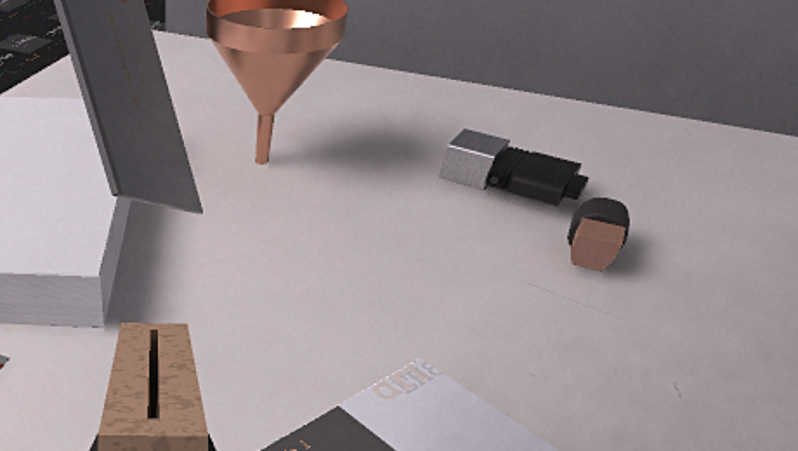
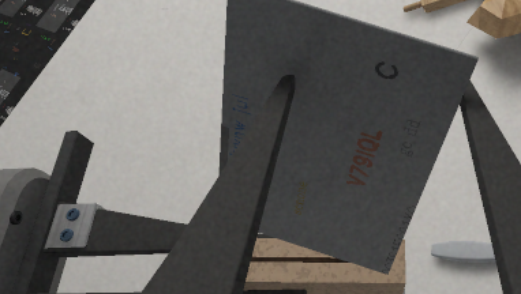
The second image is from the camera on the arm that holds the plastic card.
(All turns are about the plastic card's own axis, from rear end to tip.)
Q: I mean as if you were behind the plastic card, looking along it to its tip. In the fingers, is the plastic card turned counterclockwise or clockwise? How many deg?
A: 13° clockwise
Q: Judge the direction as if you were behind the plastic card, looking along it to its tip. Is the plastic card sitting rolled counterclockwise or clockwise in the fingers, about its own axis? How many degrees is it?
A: 13° clockwise
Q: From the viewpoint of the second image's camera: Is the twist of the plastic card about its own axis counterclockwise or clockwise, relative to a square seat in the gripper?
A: Clockwise
